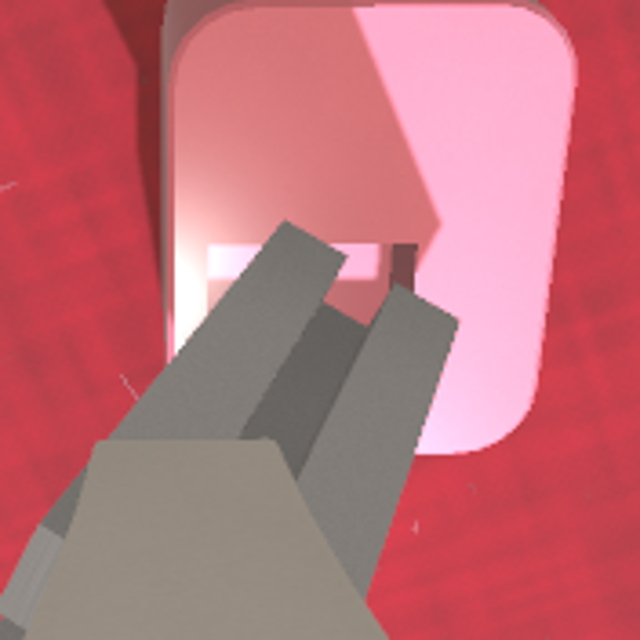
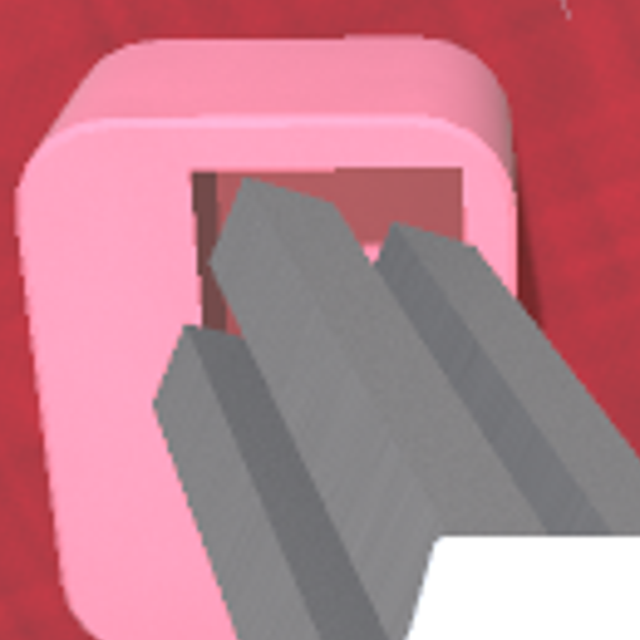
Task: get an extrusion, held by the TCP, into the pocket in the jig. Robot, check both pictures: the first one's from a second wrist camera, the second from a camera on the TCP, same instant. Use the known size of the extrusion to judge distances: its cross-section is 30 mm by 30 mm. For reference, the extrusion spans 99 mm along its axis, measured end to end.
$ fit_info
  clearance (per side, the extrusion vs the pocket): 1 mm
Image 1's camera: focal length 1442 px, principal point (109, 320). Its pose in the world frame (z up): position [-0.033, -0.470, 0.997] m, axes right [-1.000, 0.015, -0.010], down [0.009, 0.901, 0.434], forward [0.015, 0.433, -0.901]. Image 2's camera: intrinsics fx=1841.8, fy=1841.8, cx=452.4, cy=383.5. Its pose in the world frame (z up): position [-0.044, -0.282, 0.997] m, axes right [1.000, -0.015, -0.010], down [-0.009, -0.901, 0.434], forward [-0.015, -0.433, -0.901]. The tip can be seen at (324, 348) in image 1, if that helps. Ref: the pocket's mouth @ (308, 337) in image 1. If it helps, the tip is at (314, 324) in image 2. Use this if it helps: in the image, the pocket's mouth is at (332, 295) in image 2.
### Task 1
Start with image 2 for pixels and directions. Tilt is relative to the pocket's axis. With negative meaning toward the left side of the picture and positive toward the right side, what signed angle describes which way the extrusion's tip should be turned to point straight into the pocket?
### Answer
+19°

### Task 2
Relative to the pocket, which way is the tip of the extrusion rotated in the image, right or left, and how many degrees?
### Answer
Left, 19 degrees

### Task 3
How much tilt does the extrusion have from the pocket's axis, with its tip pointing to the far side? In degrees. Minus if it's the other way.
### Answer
-1

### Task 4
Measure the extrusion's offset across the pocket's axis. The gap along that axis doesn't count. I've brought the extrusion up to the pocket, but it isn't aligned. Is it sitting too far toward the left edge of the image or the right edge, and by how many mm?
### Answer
The left edge, 1.5 mm

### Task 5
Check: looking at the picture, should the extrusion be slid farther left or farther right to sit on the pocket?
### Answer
Farther right

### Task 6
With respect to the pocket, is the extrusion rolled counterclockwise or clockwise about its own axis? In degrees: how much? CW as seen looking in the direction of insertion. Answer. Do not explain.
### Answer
clockwise, 25°

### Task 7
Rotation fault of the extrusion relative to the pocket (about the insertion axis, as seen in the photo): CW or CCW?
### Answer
CW
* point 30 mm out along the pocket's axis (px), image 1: (333, 433)
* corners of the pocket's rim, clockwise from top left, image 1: (208, 245), (417, 243), (402, 425), (205, 426)
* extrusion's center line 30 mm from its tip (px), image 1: (280, 427)
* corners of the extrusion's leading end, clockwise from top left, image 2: (244, 176), (474, 245), (377, 456), (151, 404)
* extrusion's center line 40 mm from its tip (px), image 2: (414, 505)
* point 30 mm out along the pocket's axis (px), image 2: (312, 405)
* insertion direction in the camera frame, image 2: [0.01, -0.43, 0.90]
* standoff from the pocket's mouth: 6.0 mm
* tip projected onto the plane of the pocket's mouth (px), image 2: (318, 304)
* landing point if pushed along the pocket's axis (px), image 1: (320, 331)
